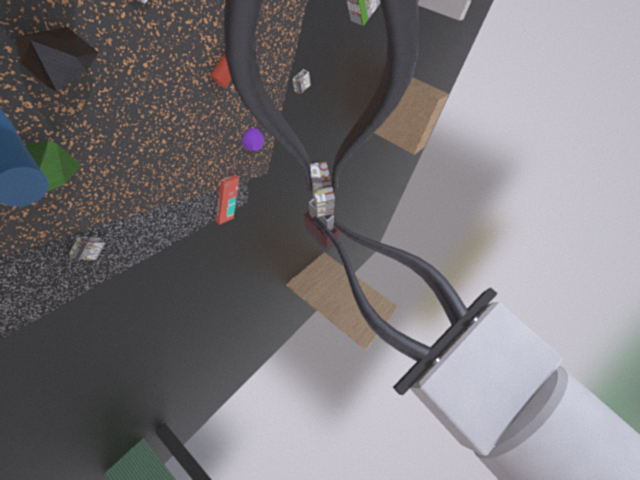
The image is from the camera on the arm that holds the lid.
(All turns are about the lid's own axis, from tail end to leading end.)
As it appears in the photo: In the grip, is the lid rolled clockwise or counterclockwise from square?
Counterclockwise

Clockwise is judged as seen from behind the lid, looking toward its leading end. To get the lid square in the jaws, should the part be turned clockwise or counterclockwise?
Clockwise

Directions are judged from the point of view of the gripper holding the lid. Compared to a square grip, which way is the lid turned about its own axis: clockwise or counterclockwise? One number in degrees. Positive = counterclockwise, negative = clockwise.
10.9

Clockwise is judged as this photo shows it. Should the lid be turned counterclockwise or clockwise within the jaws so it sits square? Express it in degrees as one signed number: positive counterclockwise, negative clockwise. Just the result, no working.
-10.9
